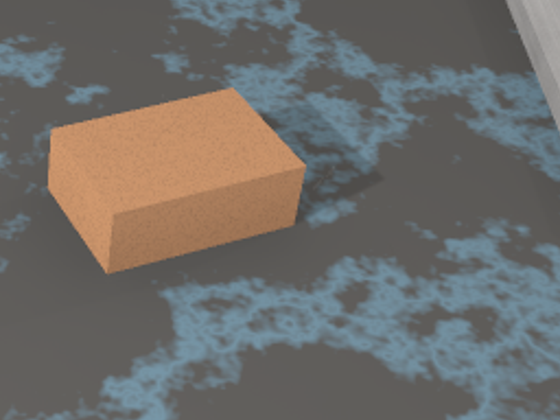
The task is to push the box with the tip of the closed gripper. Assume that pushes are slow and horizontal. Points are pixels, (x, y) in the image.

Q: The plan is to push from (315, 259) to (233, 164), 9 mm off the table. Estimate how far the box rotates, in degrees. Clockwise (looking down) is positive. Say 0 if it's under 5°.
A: -45
